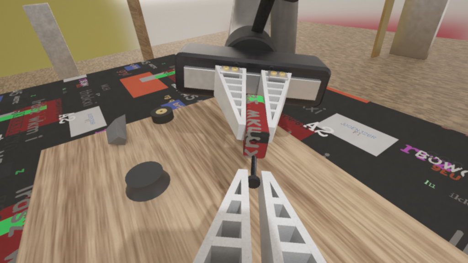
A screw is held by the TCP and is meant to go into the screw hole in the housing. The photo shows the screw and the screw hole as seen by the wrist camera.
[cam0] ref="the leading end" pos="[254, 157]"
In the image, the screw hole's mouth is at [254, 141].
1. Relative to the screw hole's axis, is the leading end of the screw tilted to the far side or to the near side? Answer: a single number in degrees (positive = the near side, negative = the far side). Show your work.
Leading end at [254, 157]
20 mm back along its center line: [253, 181]
If it were straight, that would be at [255, 182]
The difference has a component of 0.9 px to the near side
At about 1.39 px/mm, that's 0.9 / 1.39 = 0.6 mm
Its back end leans asin(0.6 / 20) = 2° that way, so its leading end points to the far side
Answer: -2
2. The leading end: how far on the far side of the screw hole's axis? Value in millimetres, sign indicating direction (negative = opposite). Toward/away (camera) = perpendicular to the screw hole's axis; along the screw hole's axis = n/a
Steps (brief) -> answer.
Leading end at [254, 157], screw hole at [254, 141]
Gap along the axis ≈ 12.0 mm
Pushed straight in, it lands at [253, 144]
Its miss has a component of 3.2 px to the far side
Scale that way ≈ 1.28 px/mm
Offset = 3.2 / 1.28 = 2.5 mm
Answer: +2.5
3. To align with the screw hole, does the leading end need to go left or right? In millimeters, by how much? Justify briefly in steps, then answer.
Leading end at [254, 157], screw hole at [254, 141]
Gap along the axis ≈ 12.0 mm
Pushed straight in, it lands at [253, 144]
Its miss has a component of 0.9 px left
Scale that way ≈ 1.6 px/mm
Offset = 0.9 / 1.6 = 0.6 mm
Answer: right, 0.6 mm
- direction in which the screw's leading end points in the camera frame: [0.11, -0.52, 0.85]
